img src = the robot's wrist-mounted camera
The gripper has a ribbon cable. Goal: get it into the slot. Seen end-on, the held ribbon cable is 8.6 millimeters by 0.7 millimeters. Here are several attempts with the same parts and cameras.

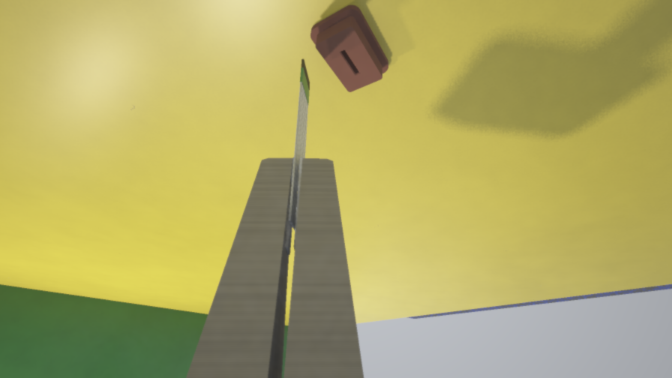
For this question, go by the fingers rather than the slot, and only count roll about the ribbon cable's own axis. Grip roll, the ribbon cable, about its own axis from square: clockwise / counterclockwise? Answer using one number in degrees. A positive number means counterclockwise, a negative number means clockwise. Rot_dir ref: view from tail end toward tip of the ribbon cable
9

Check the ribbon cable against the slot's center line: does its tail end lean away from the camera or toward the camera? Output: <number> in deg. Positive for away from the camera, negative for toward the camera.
-3

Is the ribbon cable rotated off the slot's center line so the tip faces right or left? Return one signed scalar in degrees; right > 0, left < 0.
-4

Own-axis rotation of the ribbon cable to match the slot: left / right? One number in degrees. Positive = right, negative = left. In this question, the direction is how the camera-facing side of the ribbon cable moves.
-24

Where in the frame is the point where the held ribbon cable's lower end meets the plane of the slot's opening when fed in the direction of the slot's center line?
(307, 60)

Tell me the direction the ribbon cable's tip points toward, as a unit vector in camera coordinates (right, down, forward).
[-0.01, -0.84, 0.54]

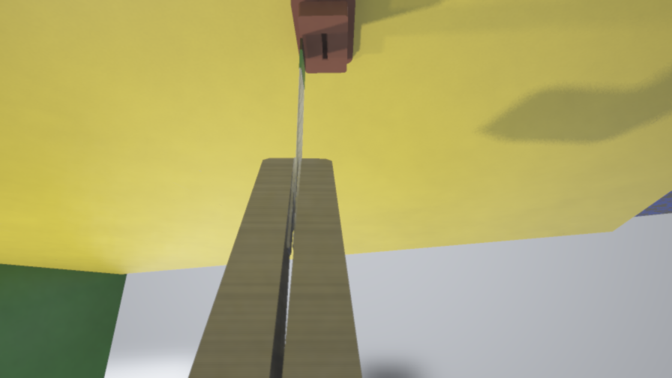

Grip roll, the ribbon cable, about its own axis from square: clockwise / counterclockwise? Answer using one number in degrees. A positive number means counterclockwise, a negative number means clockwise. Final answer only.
2

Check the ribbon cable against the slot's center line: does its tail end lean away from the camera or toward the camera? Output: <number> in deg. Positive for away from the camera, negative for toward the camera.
0

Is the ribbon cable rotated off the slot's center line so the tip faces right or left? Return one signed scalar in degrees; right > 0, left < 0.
0

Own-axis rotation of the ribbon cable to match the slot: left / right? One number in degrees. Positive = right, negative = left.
0

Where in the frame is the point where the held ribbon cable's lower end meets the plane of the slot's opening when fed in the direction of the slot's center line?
(303, 47)

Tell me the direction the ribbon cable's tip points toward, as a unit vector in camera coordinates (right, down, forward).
[-0.01, -0.94, 0.35]

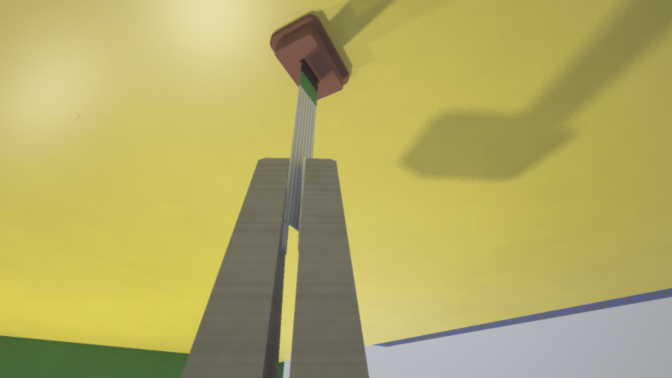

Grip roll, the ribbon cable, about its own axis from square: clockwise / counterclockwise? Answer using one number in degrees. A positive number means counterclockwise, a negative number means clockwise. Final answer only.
29

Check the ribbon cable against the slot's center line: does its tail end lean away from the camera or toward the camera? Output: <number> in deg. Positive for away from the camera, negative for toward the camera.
0

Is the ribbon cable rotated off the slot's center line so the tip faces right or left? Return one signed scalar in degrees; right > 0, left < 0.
0

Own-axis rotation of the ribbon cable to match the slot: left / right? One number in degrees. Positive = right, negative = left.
0

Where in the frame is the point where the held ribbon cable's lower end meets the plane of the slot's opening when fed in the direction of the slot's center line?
(310, 71)

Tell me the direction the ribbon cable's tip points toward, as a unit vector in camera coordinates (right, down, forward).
[0.01, -0.82, 0.57]

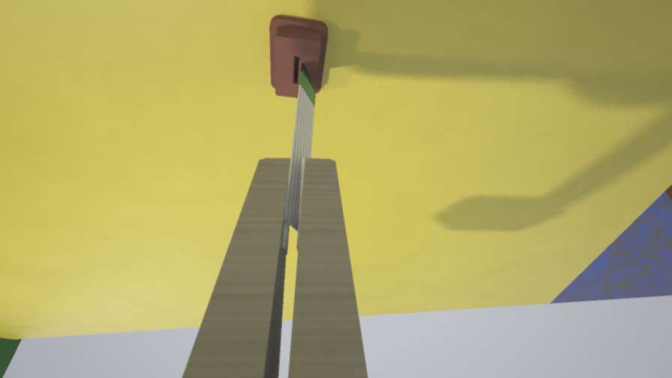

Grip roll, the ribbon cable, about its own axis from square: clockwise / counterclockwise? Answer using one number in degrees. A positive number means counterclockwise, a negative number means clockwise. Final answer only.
25

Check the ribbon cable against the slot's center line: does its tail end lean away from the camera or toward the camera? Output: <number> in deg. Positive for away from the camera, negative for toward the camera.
-1

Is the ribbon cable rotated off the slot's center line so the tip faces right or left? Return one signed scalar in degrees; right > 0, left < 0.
1

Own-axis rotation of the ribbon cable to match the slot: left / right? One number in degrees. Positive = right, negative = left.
32

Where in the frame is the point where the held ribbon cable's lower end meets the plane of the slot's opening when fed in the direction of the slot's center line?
(309, 73)

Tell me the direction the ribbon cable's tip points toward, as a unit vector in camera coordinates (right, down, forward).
[0.01, -0.82, 0.57]

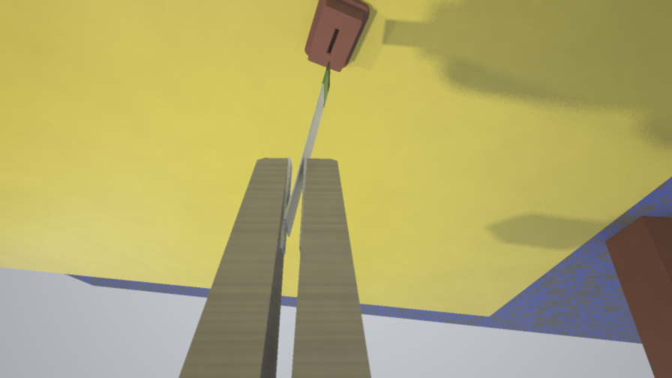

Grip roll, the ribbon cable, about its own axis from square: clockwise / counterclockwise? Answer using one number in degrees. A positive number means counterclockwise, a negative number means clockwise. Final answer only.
0

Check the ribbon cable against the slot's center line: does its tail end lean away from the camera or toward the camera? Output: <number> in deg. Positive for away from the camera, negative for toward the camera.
0

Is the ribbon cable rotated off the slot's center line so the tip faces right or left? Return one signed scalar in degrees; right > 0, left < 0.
2

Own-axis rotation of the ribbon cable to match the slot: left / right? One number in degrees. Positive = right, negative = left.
17

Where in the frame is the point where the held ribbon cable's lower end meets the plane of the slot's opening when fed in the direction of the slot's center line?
(336, 39)

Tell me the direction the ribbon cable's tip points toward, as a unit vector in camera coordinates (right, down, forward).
[0.16, -0.82, 0.55]

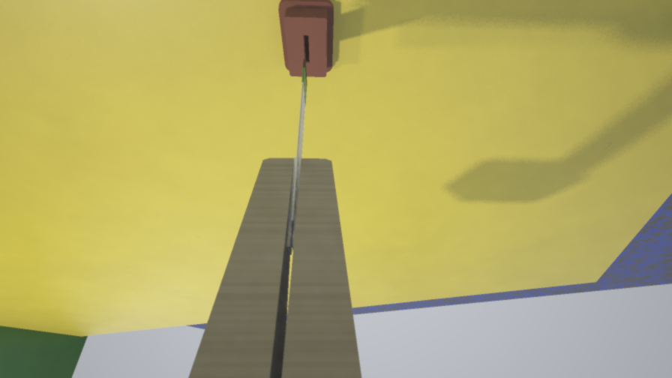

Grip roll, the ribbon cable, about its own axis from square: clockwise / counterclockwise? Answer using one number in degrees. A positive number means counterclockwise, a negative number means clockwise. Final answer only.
0

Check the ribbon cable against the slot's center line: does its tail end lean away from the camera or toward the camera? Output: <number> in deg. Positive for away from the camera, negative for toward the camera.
0

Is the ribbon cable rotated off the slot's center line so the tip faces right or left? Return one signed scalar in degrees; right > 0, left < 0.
0

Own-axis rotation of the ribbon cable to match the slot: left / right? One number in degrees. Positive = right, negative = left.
0

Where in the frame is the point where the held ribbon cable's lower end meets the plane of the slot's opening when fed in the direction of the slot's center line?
(306, 49)

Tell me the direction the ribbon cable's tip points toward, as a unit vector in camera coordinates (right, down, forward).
[-0.01, -0.84, 0.54]

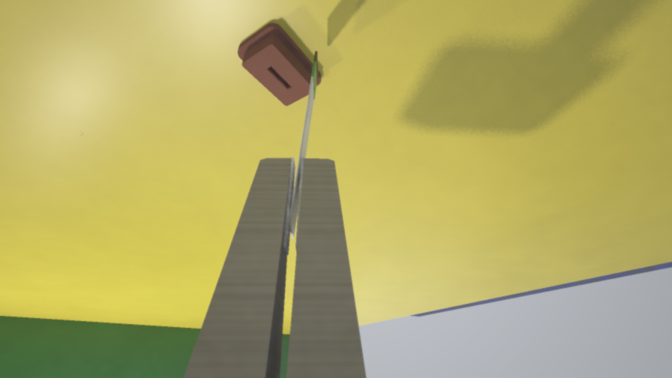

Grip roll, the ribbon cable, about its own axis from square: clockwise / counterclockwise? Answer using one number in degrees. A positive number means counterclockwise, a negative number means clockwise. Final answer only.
0

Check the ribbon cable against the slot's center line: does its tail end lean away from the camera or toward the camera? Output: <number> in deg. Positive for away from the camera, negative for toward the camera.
3

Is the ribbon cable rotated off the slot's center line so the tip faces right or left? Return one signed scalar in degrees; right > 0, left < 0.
4

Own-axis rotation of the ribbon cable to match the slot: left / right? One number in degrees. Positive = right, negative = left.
-35

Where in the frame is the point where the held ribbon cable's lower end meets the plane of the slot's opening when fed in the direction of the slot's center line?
(316, 60)

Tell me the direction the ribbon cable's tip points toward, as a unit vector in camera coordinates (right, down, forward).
[0.08, -0.88, 0.47]

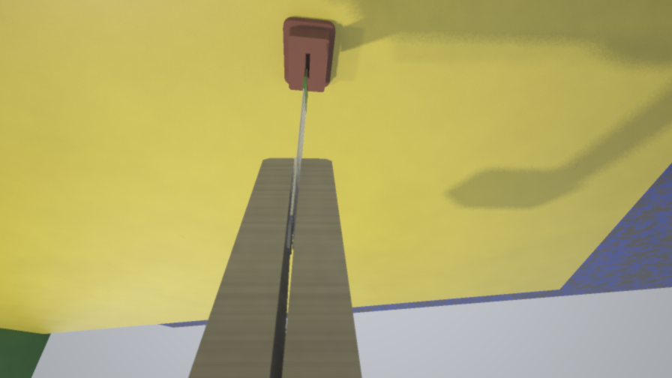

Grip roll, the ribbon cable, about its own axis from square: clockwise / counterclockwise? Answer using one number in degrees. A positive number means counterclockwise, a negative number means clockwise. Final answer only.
0

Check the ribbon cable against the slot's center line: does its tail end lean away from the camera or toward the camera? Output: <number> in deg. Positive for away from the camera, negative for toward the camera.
-6

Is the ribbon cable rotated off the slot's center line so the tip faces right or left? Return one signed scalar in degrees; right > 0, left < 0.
1

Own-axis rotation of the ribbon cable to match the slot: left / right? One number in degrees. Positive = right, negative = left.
4

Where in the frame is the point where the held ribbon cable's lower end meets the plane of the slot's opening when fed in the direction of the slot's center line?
(307, 59)

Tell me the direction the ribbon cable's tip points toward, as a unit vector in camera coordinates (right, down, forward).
[-0.01, -0.78, 0.62]
